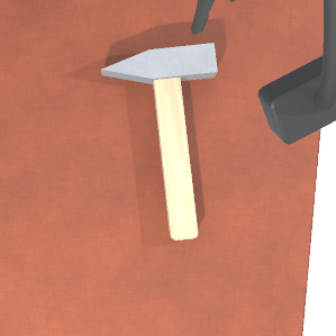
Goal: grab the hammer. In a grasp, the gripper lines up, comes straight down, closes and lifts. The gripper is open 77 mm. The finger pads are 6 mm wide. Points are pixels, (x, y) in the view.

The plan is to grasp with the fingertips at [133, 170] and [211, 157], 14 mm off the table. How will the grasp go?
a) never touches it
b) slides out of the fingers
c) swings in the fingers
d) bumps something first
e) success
c
